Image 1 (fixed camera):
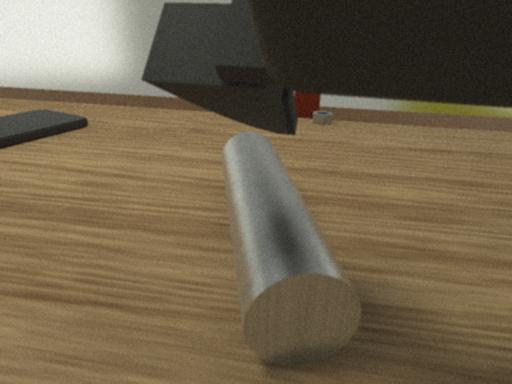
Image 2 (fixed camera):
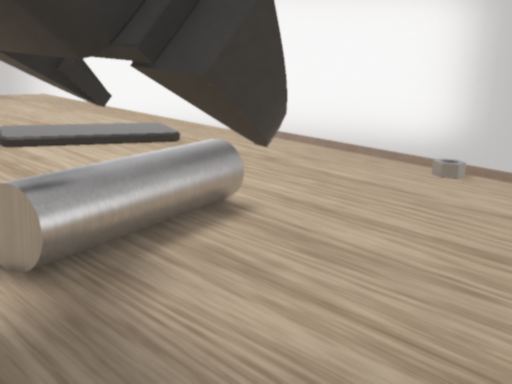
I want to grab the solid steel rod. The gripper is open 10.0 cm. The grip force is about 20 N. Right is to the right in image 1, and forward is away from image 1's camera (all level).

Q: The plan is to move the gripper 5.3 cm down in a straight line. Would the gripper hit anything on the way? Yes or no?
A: Yes
